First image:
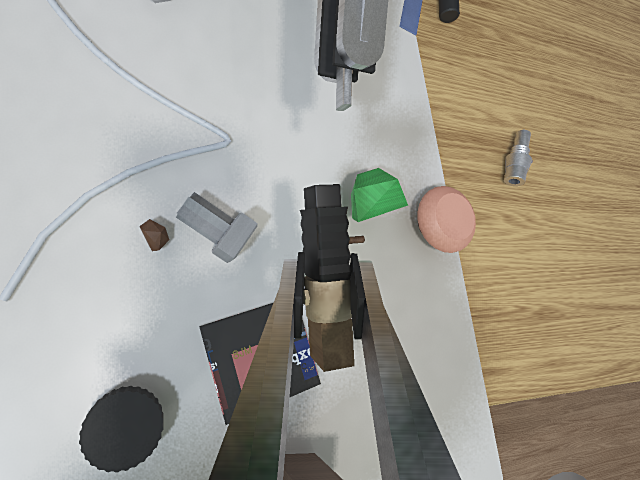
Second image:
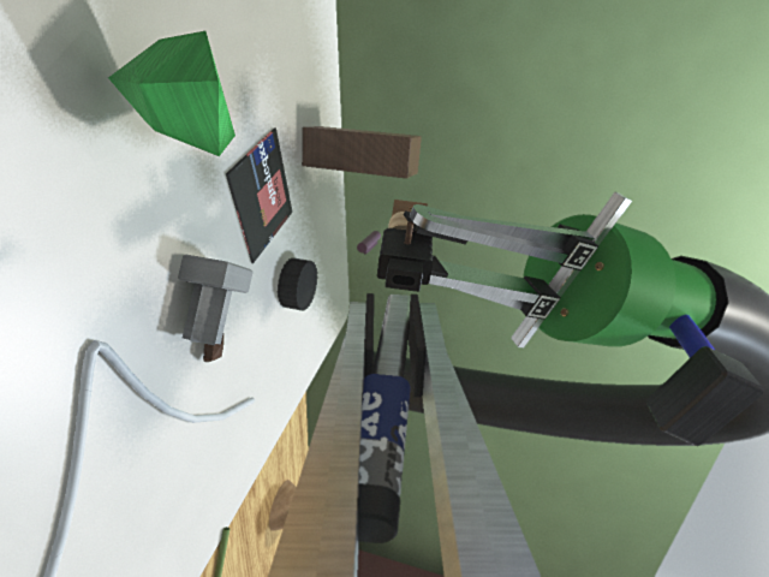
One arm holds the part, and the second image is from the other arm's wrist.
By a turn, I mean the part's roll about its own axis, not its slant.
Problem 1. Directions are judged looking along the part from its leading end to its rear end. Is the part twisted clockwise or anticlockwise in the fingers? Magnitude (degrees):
17° anticlockwise
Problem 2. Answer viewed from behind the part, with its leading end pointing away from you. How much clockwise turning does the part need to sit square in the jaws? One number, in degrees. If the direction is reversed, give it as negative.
-17
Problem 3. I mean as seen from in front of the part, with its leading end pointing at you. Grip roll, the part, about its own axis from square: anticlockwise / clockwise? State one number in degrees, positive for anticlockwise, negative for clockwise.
17
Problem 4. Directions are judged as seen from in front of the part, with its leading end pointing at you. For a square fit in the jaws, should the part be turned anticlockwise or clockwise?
Clockwise
